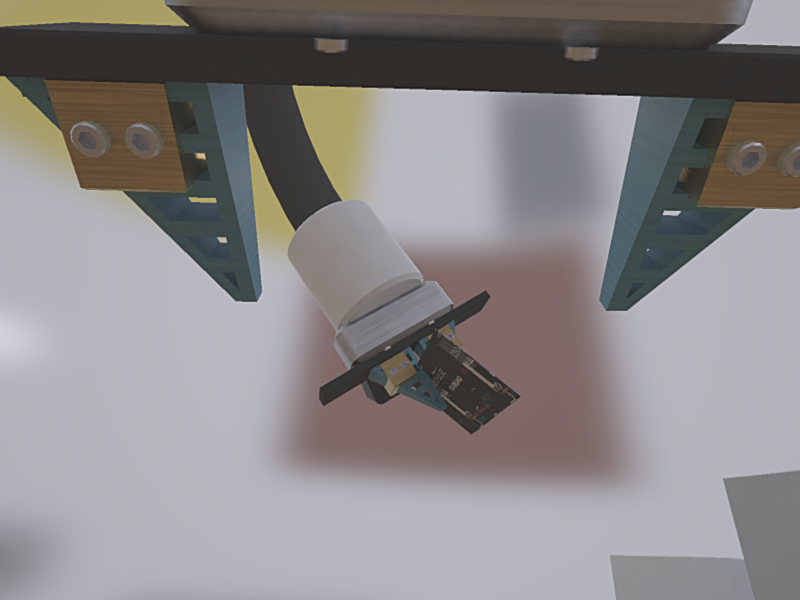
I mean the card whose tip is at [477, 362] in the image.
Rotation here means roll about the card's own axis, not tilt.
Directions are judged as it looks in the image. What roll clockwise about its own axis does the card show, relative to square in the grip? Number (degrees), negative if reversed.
-17
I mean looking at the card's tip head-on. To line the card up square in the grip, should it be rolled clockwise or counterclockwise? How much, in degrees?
clockwise, 17°
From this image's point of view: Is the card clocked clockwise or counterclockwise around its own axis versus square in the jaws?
counterclockwise
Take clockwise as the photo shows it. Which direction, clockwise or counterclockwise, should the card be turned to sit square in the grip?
clockwise
